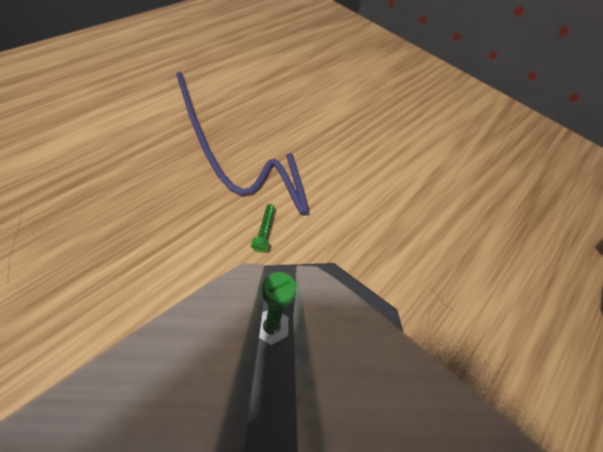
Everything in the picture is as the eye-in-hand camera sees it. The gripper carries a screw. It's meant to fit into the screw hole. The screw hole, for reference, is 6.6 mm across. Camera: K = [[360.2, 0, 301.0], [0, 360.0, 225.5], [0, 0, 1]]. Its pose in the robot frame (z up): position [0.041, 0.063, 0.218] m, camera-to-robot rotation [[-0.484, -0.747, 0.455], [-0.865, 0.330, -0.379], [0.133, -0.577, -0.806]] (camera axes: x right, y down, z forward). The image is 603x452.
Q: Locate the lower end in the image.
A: (272, 324)
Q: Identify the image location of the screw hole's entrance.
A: (271, 325)
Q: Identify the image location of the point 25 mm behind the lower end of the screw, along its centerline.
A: (278, 293)
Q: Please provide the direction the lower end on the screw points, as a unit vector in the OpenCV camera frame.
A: [-0.13, 0.58, 0.81]
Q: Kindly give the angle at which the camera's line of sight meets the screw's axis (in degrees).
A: 20 degrees
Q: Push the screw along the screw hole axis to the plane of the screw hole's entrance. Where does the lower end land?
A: (271, 331)
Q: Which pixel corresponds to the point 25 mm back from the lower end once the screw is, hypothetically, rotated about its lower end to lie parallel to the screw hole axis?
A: (278, 293)
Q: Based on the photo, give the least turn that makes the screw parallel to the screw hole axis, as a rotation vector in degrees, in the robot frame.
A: [0, 0, 0]
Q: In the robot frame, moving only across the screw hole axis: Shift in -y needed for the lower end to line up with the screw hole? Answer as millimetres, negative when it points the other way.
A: 1.2
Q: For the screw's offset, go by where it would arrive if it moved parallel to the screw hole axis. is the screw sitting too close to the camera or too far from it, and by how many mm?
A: too close to the camera, 2.3 mm
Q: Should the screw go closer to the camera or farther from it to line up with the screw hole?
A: Farther
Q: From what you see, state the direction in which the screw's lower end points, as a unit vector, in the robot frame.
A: [0.00, 0.00, -1.00]
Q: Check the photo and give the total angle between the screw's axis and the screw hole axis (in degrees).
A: 0 degrees
